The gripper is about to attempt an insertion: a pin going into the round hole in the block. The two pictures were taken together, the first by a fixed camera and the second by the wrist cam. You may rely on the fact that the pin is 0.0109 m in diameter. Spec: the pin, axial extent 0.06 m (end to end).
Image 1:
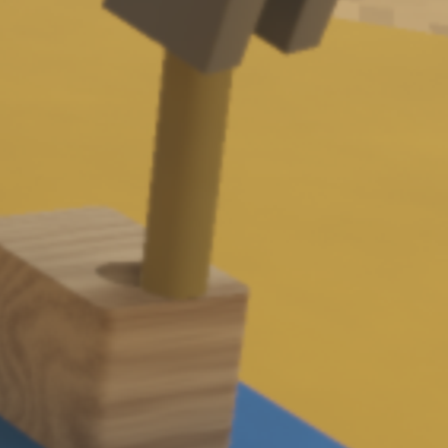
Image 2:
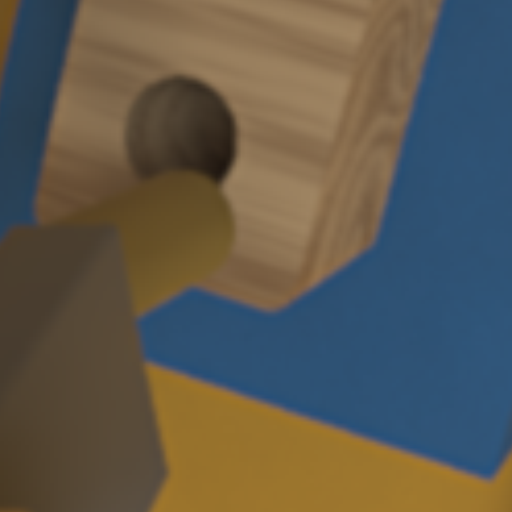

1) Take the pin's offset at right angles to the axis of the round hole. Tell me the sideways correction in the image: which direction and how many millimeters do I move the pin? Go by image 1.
Left, 6.7 mm
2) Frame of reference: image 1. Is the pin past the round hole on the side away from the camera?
No
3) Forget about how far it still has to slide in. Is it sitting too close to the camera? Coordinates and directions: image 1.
Yes
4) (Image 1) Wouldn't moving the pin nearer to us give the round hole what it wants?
No
